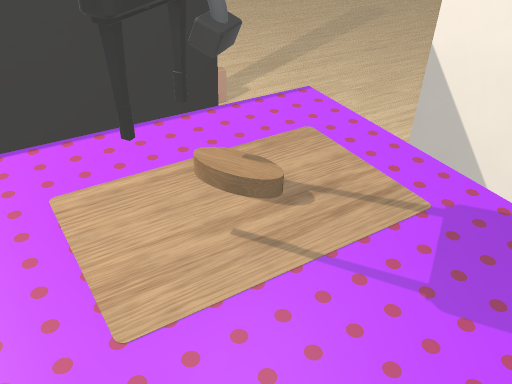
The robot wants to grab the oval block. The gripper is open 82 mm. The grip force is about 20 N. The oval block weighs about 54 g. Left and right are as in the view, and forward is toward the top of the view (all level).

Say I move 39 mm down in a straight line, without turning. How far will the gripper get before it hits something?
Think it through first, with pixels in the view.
Path of the gripper's tip: (156, 118) to (160, 153)
Height above the table: 75 mm to 35 mm
Nothing is in the way.
Answer: All the way
